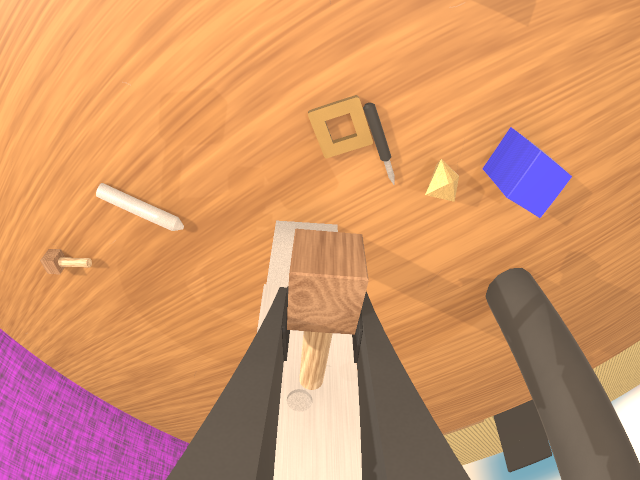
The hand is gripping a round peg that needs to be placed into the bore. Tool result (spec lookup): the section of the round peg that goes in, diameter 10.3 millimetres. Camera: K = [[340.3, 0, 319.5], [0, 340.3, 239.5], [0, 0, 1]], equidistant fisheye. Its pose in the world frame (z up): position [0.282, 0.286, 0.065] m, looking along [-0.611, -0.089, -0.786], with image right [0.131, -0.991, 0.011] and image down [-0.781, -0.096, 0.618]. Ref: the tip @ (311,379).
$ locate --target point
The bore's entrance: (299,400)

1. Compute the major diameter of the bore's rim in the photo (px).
26
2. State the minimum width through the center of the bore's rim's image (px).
22
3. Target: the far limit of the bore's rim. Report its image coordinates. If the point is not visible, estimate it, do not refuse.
(301,389)
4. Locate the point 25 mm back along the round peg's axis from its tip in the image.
(316,346)
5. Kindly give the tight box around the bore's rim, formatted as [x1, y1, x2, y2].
[286, 389, 312, 411]
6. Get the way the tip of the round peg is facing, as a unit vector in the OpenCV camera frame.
[-0.09, 0.80, 0.59]
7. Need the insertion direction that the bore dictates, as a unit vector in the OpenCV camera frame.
[-0.09, 0.78, 0.61]
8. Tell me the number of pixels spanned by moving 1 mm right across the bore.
2.3
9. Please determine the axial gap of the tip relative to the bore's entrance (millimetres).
8.6
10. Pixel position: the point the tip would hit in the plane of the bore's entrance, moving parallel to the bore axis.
(309,388)
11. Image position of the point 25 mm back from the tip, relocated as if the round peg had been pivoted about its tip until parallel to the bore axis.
(316,348)
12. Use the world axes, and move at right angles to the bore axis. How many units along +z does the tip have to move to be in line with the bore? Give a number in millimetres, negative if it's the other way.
6.3
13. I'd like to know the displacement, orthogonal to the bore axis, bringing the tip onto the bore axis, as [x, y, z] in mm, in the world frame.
[-0.2, 4.5, 6.3]
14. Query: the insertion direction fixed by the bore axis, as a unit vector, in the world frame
[-1.00, -0.04, 0.00]
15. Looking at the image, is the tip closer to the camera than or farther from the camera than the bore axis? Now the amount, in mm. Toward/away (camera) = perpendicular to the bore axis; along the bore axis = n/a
6.7 mm farther
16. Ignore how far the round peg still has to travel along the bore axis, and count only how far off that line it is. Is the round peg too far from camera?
Yes
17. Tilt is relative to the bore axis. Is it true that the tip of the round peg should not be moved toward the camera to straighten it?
Yes
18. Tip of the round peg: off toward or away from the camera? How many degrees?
Toward, 2°
